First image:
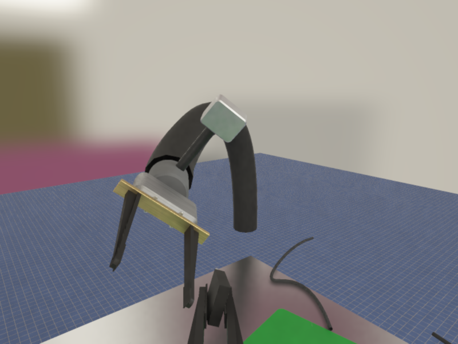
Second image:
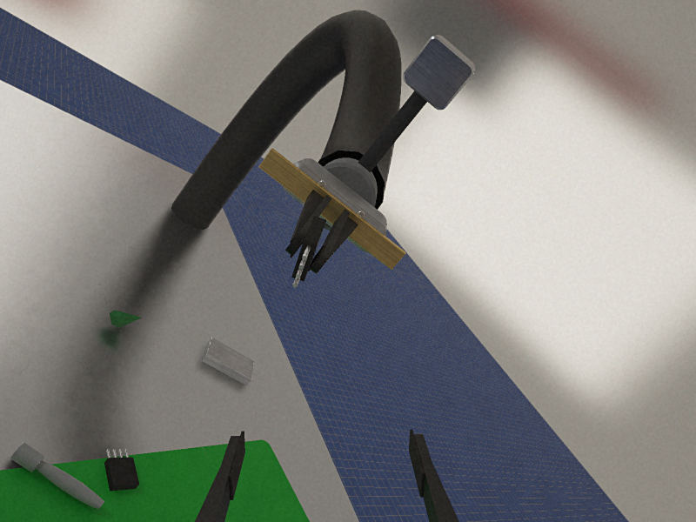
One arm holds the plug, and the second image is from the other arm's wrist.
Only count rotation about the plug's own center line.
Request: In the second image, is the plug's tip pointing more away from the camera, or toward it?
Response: Toward
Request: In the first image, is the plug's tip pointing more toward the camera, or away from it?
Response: Away
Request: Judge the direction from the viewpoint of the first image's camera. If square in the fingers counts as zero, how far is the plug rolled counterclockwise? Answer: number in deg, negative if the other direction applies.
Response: -17
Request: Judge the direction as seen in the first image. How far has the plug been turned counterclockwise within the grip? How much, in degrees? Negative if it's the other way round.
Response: -17
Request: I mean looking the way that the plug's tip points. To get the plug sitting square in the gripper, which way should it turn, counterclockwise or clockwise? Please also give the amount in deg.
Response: Counterclockwise, 17°
